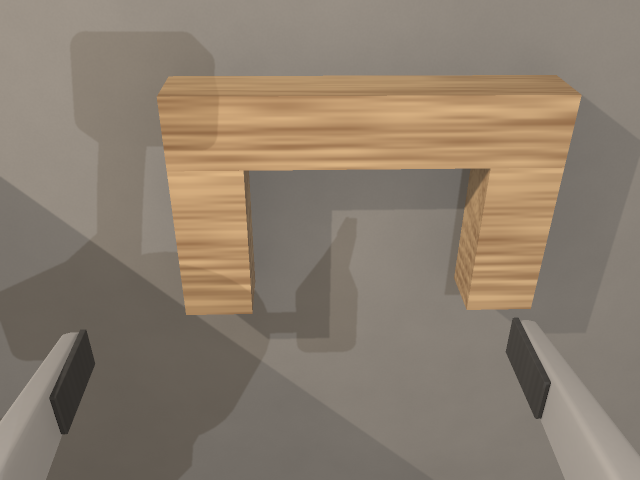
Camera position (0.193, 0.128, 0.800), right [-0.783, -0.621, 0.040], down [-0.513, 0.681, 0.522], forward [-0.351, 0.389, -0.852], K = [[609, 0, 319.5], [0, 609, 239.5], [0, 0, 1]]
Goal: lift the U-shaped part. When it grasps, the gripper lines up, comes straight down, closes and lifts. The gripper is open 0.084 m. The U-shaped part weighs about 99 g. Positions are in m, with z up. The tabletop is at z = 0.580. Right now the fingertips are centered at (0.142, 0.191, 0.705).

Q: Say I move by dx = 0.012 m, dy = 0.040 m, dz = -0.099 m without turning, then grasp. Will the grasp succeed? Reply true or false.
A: false
